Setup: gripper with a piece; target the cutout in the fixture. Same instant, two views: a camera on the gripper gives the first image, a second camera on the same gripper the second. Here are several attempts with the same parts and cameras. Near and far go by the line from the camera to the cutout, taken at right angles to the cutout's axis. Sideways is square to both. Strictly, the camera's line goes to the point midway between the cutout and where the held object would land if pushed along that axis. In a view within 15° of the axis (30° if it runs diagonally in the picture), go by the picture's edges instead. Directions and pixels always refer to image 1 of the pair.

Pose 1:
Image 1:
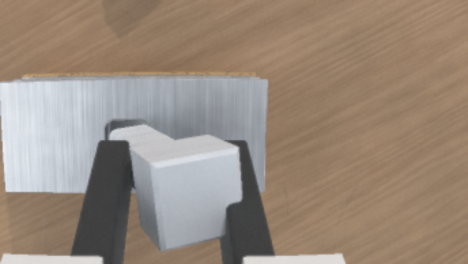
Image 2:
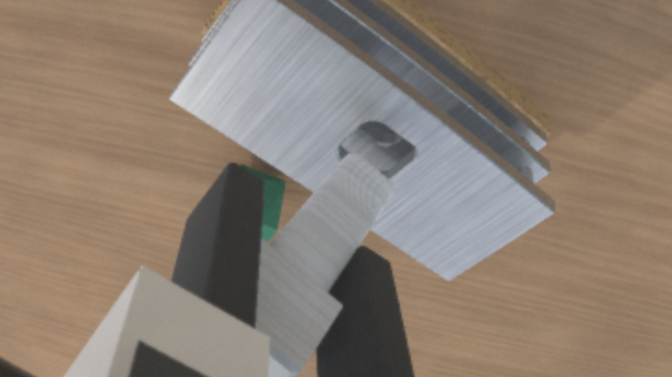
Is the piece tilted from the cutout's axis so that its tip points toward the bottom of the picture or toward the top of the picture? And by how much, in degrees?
0 degrees

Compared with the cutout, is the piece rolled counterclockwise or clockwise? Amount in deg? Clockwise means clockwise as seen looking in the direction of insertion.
counterclockwise, 6 degrees

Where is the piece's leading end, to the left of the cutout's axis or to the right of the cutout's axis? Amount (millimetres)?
right, 2.9 mm

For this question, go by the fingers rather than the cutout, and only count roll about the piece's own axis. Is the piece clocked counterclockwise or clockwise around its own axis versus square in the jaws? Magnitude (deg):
counterclockwise, 6 degrees

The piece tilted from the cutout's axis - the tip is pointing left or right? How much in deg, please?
left, 18 degrees

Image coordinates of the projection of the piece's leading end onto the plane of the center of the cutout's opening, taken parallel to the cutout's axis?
(135, 140)

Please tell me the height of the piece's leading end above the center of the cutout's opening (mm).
14.1 mm

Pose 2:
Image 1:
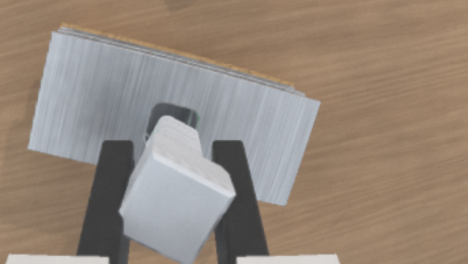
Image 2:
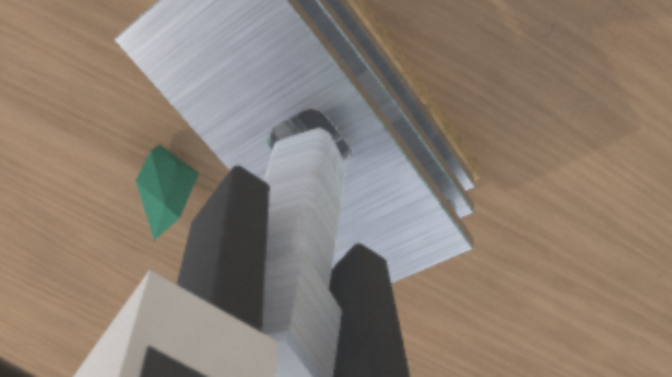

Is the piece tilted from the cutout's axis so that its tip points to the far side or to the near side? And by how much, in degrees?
far side, 4 degrees

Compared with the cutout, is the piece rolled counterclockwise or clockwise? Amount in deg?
clockwise, 13 degrees

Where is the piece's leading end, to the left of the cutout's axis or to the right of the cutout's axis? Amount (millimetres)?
left, 1.4 mm

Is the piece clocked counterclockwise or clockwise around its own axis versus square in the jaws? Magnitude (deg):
clockwise, 29 degrees

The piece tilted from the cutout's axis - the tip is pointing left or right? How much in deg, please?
right, 5 degrees

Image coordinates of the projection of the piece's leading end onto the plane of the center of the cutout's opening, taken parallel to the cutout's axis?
(169, 135)

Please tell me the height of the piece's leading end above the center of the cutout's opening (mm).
7.6 mm
